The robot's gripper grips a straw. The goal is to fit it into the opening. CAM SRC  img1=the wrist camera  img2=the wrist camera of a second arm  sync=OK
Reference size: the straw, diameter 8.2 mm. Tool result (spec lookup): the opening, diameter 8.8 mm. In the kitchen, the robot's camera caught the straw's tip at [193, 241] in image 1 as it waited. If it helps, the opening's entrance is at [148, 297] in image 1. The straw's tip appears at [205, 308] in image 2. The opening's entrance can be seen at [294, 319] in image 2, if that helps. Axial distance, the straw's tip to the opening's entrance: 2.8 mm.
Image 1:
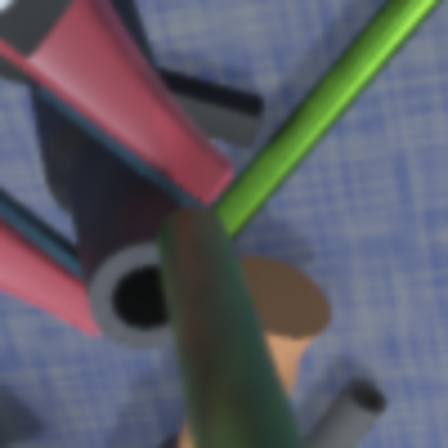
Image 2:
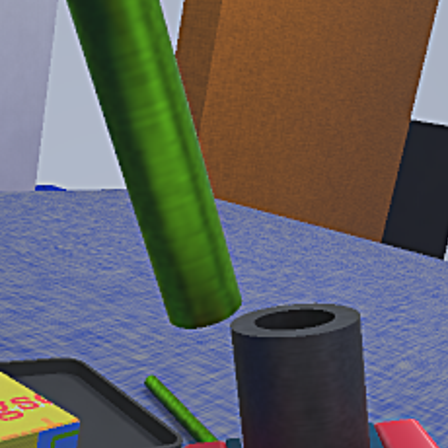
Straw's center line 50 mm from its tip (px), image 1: [222, 352]
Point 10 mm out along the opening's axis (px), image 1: [159, 340]
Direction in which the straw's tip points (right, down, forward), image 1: [0.08, -0.26, 0.96]
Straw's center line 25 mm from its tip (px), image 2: [138, 84]
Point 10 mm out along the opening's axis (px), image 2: [285, 229]
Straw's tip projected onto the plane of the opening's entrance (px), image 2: [207, 333]
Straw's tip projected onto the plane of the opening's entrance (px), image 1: [189, 230]
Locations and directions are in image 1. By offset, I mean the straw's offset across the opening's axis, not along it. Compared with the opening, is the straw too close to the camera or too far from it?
Too close
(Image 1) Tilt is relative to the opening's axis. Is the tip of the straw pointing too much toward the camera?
No
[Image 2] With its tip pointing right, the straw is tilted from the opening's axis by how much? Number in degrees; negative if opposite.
8
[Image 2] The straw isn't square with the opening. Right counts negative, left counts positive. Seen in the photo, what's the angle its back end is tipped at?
8°
